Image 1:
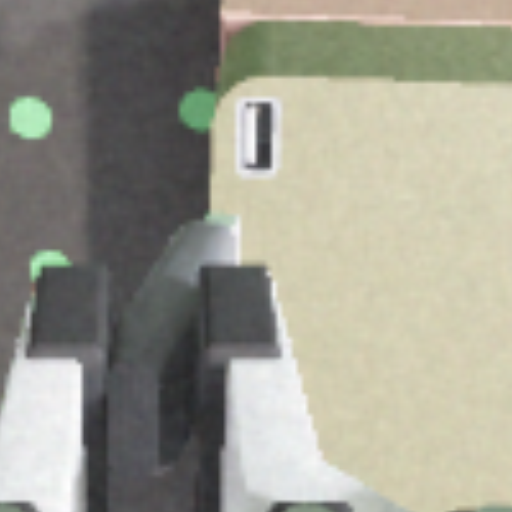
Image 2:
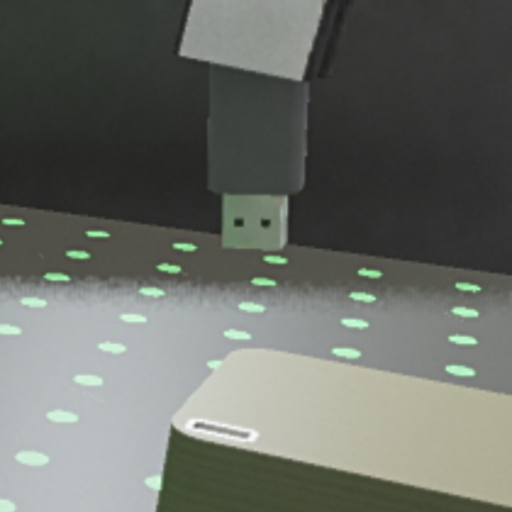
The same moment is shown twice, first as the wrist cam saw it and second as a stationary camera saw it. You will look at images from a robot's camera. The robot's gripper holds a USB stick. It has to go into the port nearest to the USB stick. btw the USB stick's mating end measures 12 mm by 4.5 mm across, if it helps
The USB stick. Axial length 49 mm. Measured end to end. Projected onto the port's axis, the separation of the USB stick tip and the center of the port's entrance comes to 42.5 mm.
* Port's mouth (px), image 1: (257, 137)
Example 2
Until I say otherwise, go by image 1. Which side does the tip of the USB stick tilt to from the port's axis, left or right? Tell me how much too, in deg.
Right, 9 deg
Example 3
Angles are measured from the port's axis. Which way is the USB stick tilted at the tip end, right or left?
Right
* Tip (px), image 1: (223, 253)
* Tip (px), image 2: (253, 245)
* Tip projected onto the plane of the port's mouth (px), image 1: (234, 135)
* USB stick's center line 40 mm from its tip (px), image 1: (153, 381)
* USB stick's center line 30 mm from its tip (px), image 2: (258, 100)
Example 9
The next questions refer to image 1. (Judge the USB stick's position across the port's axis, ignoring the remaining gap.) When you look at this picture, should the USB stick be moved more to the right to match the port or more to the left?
right
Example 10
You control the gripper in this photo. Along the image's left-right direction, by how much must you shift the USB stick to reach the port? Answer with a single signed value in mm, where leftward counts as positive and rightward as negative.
-4 mm
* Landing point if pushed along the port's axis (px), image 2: (216, 435)
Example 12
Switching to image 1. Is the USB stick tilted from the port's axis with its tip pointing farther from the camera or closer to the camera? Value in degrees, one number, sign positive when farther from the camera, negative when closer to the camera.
7
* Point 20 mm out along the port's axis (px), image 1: (254, 186)
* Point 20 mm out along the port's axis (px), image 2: (238, 344)
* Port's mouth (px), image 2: (221, 430)
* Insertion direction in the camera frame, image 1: [0.10, -0.36, 0.93]
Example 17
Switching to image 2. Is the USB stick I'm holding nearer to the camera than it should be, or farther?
It's nearer than it should be.
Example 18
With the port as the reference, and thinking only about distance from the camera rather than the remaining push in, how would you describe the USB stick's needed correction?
Further from the camera
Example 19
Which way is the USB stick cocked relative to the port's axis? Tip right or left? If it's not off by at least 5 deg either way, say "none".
Right
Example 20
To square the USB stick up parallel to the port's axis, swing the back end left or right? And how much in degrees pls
Right, 9 deg
